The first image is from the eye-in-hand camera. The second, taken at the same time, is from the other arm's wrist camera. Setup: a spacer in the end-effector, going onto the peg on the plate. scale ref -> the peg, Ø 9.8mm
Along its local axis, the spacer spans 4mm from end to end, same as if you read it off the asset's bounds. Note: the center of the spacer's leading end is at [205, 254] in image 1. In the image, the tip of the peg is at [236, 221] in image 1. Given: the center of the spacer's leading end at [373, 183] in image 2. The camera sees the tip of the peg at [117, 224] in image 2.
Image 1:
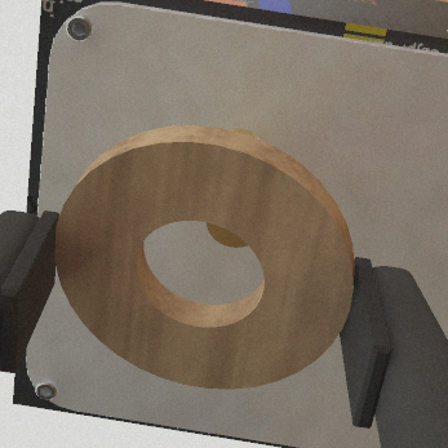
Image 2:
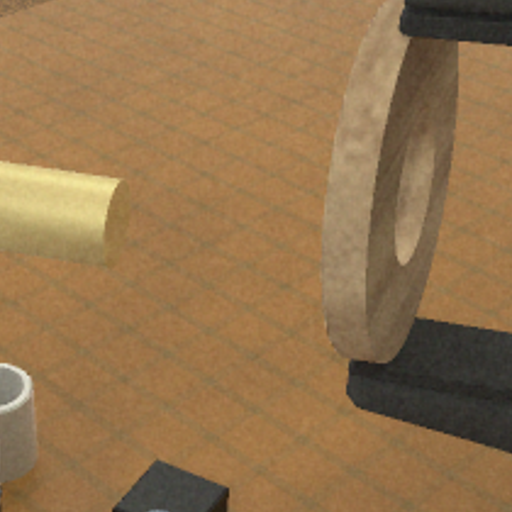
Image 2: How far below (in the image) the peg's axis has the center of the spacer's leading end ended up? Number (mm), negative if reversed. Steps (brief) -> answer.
Leading end at [373, 183], peg at [117, 224]
Gap along the axis ≈ 26.4 mm
Pushed straight on, it lands at [139, 150]
Its miss has a component of 76.8 px up in the image
Scale that way ≈ 9.16 px/mm
Offset = 76.8 / 9.16 = 8.4 mm
=> -8.4
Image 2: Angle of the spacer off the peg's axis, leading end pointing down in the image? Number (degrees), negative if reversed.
+2
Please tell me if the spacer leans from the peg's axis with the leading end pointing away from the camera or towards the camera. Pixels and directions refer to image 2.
away
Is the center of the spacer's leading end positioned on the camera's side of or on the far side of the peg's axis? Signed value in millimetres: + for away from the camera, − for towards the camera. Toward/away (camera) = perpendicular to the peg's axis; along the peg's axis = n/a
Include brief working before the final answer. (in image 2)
Image 2: leading end at [373, 183], peg at [117, 224]
Image 1: leading end at [205, 254], peg at [236, 221]
Let g be the gap along the axis, d the offset away from image 2's camera, and s the offset downward in image 2
s ≈ -8.4 mm
In image 2 it looks 26.6 mm out along the axis: 0.96 g + 0.27 d + 0.01 s = 26.6
In image 1 it looks 4.5 mm out along the axis: 0.47 g - 0.71 d + 0.53 s = 4.5
Solving: g = 26.4 mm, d = 4.9 mm
=> +4.9
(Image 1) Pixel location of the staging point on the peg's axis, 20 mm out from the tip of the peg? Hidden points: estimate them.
[233, 288]
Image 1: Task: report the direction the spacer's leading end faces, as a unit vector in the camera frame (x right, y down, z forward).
[0.20, -0.46, 0.86]
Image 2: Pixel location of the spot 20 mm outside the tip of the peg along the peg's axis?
[295, 253]
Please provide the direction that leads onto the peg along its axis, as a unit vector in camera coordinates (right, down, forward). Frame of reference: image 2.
[-0.95, -0.20, 0.25]
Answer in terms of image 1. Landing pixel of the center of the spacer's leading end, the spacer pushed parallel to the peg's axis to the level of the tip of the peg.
[214, 170]
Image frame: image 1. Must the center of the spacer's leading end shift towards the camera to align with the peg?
no
